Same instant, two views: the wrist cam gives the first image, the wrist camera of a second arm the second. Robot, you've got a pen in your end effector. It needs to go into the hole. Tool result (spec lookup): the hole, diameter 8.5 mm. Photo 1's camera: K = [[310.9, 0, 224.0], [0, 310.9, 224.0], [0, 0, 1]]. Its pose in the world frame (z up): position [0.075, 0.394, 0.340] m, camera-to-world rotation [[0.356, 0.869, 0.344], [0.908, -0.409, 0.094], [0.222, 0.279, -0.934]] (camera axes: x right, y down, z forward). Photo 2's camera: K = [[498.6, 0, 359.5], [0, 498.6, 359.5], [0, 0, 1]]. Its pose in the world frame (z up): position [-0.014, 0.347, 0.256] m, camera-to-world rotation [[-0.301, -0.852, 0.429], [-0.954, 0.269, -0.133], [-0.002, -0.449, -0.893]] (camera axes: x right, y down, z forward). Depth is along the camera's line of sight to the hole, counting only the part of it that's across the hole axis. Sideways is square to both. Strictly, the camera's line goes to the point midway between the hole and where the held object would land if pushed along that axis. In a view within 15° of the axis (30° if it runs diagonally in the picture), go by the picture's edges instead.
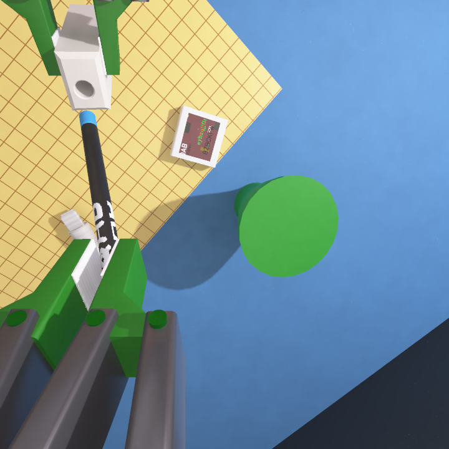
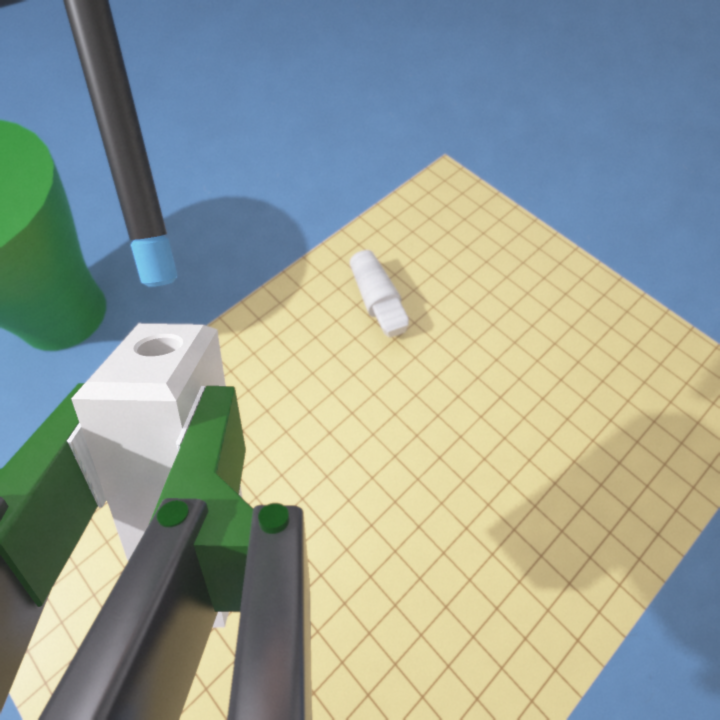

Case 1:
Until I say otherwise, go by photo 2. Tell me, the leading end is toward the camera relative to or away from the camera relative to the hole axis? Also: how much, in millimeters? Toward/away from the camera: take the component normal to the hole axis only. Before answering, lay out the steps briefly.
Photo 2: leading end at (160,283), hole at (158,344)
Photo 1: leading end at (87,115), hole at (84,89)
Let g be the gap along the axis, d the offset away from photo 2's camera, and s the offset to the right in photo 2
s ≈ 3.0 mm
In photo 2 it looks 12.4 mm out along the axis: 0.89 g + 0.45 d - 0.01 s = 12.4
In photo 1 it looks 2.9 mm across the axis (right is positive): 0.72 d - 0.7 s = 2.9
Solving: g = 10.5 mm, d = 6.9 mm
Answer: away, 6.9 mm

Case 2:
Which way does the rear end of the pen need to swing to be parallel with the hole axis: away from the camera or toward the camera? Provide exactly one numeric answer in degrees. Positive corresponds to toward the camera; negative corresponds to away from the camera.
11

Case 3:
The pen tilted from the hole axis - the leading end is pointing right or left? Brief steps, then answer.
Leading end at (160,283)
30 mm back along its center line: (119,126)
If it were straight, that would be at (128,125)
The difference has a component of 9.1 px left
At about 5.92 px/mm, that's 9.1 / 5.92 = 1.5 mm
Its rear end leans asin(1.5 / 30) = 3° that way, so its leading end points right
Answer: right
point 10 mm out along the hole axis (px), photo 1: (82,100)
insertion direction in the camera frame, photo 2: [-0.01, 0.86, 0.51]
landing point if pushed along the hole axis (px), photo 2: (170,328)
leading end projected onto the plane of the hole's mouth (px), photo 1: (88,104)

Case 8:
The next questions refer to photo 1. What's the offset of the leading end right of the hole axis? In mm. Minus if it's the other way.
2.8

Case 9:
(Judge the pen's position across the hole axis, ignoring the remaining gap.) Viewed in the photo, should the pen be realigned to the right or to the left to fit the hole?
Left
